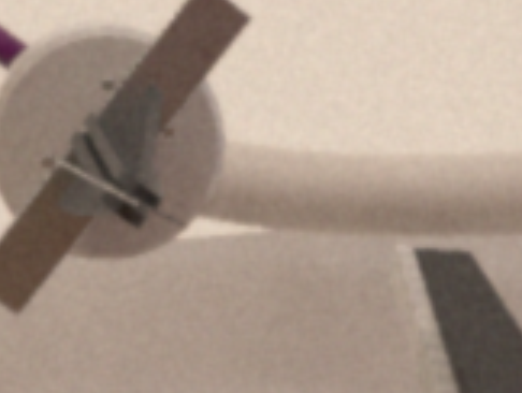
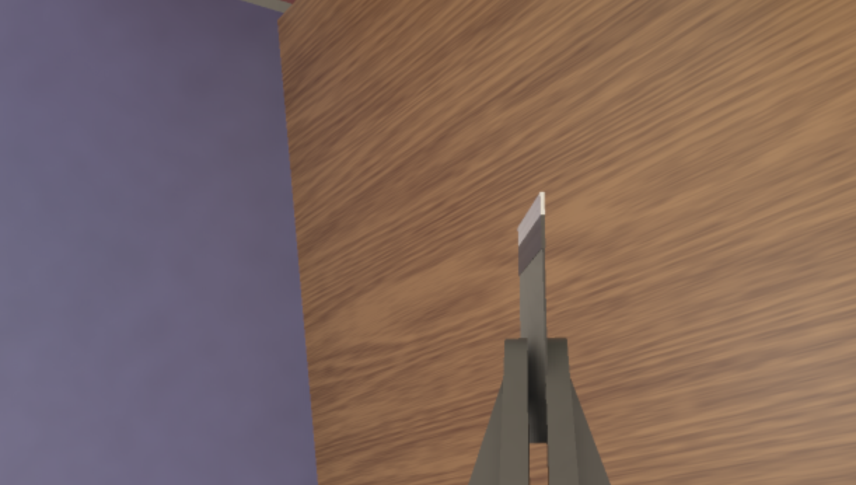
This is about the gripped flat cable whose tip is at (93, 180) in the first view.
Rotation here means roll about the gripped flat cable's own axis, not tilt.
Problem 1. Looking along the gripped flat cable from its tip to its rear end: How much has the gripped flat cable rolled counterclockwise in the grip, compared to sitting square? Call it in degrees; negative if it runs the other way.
+11
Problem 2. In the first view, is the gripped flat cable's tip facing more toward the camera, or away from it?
toward
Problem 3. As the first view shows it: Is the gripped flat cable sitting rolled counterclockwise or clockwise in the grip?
counterclockwise
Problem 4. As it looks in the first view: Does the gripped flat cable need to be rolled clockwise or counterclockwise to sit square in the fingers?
clockwise
